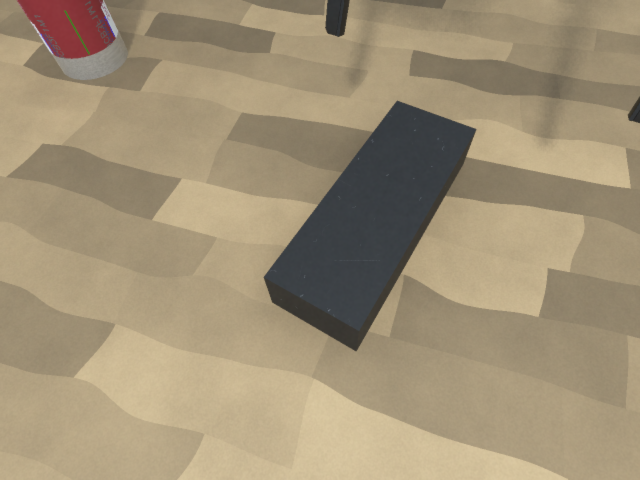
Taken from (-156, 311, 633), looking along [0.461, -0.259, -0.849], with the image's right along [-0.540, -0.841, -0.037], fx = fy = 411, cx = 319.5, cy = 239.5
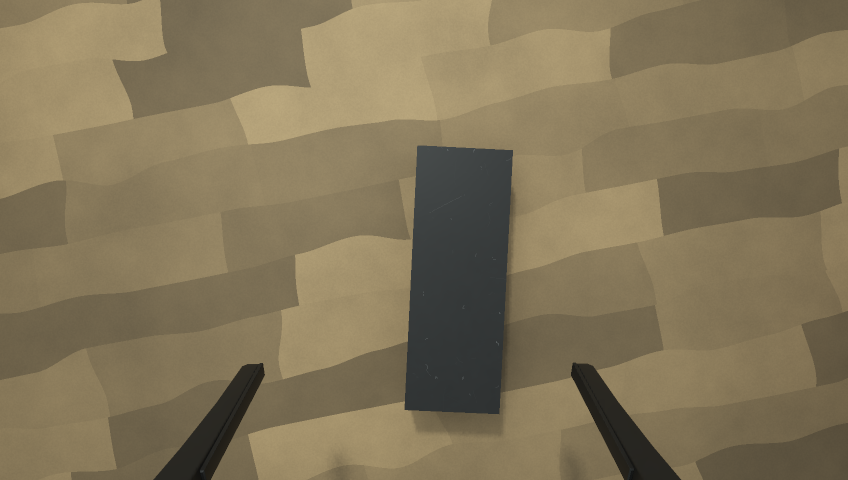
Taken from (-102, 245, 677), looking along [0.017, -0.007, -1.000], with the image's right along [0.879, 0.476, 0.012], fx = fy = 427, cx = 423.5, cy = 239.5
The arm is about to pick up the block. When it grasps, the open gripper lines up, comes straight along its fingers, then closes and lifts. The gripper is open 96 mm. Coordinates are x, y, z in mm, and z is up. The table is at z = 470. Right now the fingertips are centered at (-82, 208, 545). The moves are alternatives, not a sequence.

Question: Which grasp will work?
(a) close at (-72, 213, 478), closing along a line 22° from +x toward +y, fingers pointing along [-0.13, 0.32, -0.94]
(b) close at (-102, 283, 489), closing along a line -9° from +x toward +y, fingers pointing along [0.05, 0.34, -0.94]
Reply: (a)
